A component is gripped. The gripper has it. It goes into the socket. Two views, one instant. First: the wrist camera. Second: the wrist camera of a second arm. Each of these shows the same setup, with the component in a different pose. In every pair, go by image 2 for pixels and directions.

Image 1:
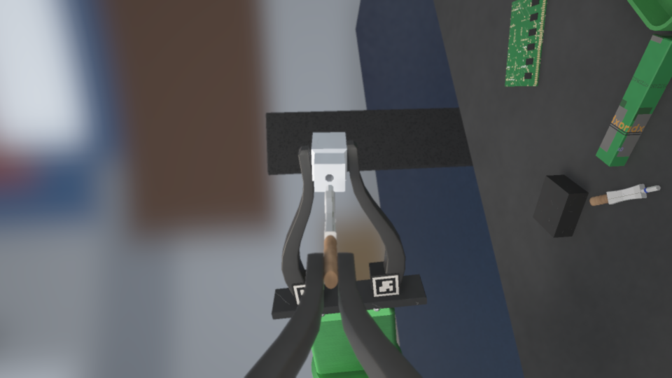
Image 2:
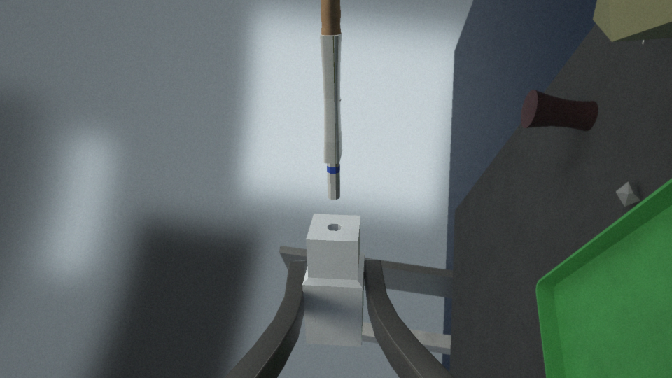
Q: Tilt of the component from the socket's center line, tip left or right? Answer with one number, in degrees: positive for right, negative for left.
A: 0
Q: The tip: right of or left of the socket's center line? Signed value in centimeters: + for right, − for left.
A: 0.0
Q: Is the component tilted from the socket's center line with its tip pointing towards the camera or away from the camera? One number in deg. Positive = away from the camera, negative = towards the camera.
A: 0
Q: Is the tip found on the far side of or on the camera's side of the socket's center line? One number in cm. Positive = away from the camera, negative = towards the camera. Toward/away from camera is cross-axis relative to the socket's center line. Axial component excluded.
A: 0.0
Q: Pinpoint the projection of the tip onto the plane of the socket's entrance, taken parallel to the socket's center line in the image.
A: (334, 226)

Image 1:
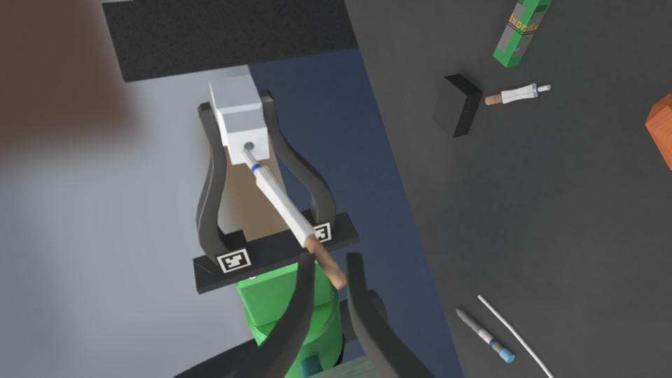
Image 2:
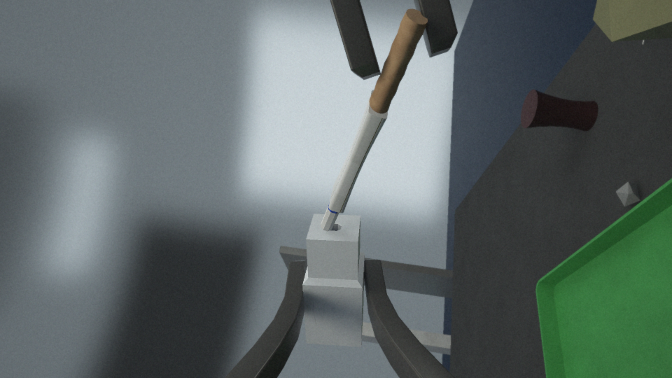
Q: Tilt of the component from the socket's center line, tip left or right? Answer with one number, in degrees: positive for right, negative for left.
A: -17
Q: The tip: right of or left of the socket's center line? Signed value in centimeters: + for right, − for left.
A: -0.2
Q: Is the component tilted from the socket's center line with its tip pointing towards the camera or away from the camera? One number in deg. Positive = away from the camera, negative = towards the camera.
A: +19
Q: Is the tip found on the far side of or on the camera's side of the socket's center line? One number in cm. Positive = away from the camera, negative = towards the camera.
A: -0.1
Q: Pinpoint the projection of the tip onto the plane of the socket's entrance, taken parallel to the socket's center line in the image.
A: (326, 229)

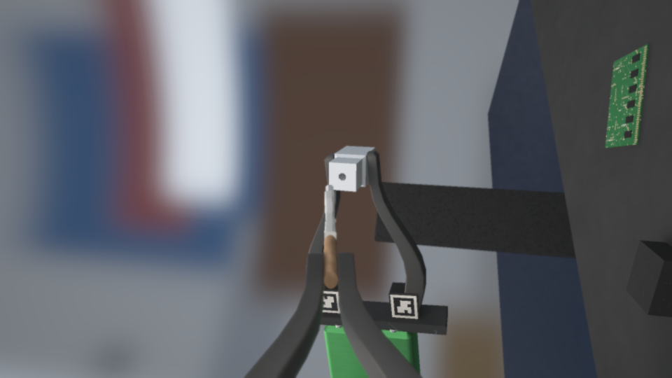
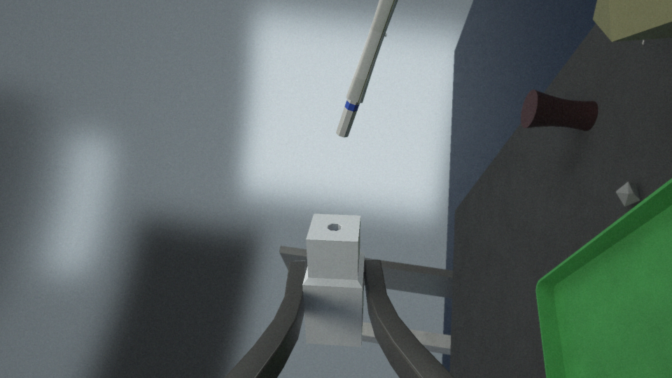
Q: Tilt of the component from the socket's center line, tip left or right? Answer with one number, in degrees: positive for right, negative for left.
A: -17
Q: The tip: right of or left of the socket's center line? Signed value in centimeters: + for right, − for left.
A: +0.2
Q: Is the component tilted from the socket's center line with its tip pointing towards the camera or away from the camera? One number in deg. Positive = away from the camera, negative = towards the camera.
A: +13
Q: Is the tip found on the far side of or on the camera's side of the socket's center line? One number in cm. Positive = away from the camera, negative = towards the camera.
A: +0.2
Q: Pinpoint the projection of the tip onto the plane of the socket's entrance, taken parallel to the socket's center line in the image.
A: (342, 223)
